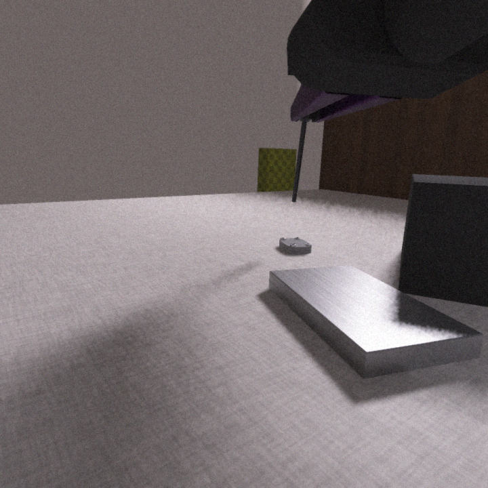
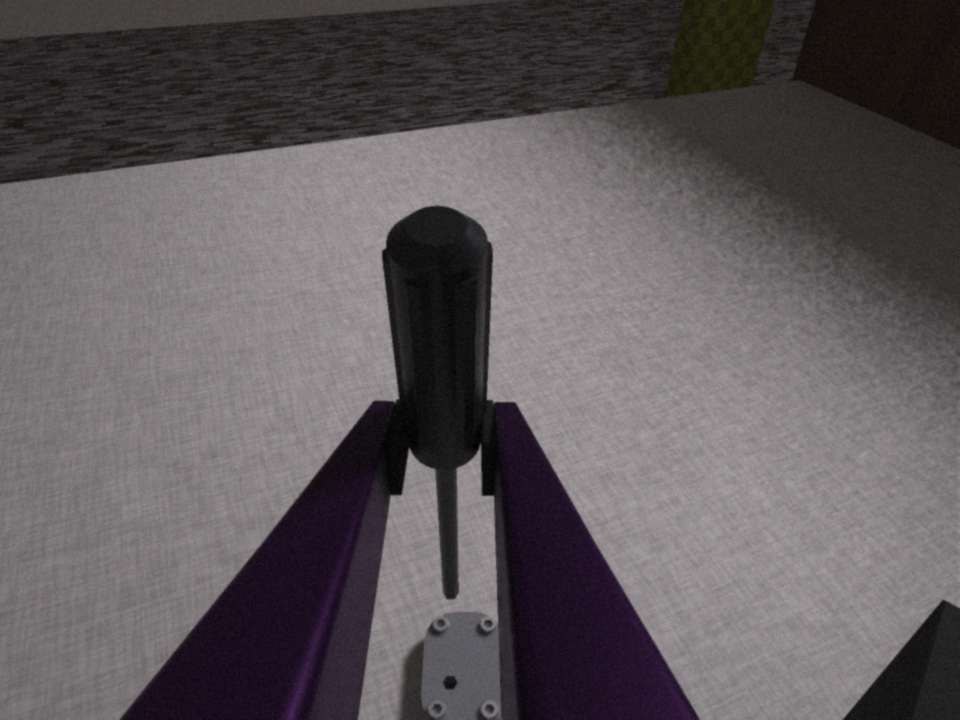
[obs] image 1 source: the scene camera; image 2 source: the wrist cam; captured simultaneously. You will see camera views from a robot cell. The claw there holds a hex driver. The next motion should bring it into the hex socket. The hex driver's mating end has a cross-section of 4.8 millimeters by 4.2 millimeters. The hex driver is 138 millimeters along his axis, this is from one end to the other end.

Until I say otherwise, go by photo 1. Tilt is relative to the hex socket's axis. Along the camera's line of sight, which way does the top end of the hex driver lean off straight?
Toward the camera
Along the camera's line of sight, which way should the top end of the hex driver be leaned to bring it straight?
Away from the camera
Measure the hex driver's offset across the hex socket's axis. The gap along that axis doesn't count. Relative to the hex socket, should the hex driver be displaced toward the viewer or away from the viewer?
Toward the viewer
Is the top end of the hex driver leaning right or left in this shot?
Right.
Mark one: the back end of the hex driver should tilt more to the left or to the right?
left
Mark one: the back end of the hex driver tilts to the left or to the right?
right
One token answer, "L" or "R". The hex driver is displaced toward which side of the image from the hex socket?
L
